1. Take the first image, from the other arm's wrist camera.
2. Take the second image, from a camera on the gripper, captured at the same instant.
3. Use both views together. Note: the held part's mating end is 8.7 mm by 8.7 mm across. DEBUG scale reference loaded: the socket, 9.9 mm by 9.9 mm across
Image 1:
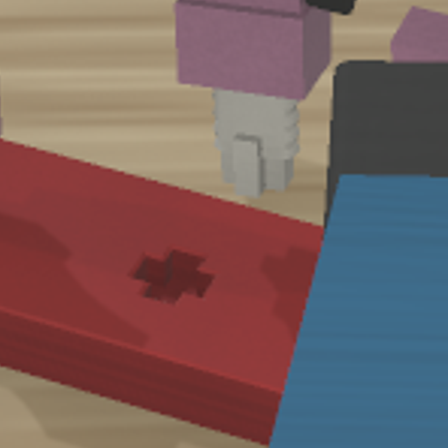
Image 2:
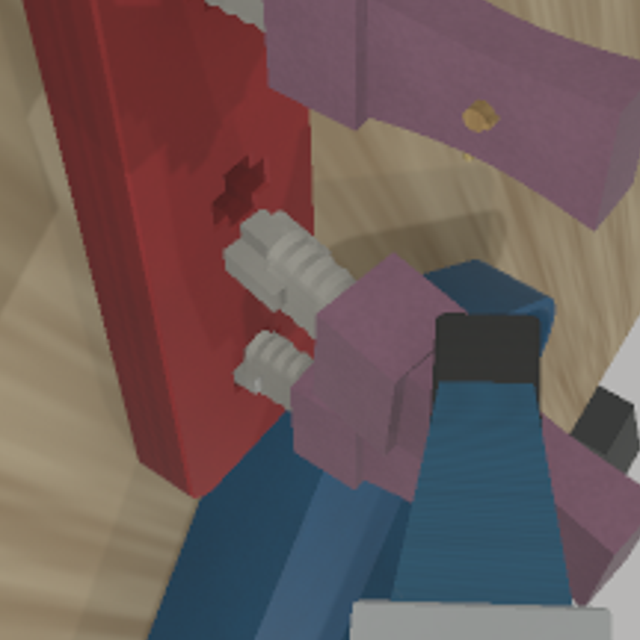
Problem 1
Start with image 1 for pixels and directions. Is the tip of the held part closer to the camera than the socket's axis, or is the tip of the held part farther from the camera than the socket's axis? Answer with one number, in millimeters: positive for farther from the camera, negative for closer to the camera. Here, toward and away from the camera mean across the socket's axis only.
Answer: 6.6

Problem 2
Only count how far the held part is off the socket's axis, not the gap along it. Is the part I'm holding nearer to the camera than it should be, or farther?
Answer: It's farther than it should be.

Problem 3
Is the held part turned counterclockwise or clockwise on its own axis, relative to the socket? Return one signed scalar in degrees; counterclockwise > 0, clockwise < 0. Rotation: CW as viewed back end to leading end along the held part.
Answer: 2.6

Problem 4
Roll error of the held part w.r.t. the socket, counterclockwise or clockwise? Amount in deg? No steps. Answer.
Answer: 2.6° counterclockwise

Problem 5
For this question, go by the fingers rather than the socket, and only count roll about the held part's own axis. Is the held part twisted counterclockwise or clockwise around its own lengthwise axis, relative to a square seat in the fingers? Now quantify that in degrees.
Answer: 0.9° clockwise

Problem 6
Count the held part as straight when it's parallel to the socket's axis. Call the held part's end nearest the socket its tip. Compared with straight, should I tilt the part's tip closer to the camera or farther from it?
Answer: Farther from the camera.

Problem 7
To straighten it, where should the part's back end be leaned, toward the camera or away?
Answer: It should be leaned toward the camera.

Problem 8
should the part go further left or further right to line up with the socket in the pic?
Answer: further left

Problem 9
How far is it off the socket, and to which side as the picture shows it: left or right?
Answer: 10.8 mm to the right

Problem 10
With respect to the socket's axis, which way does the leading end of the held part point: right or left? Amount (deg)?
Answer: 2.4° right
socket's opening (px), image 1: (173, 274)
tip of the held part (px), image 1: (257, 181)
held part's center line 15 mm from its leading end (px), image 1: (255, 80)
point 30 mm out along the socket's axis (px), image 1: (173, 94)
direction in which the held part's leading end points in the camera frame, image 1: [-0.01, 0.88, 0.47]
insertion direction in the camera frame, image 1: [-0.06, 0.79, 0.61]
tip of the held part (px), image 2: (252, 238)
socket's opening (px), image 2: (242, 192)
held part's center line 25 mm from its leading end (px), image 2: (410, 374)
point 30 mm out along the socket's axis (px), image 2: (438, 301)
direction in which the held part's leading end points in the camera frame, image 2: [-0.74, -0.59, 0.33]
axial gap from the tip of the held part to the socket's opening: 10.7 mm
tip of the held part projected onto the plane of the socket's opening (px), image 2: (180, 197)
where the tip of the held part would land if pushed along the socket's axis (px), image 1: (255, 241)
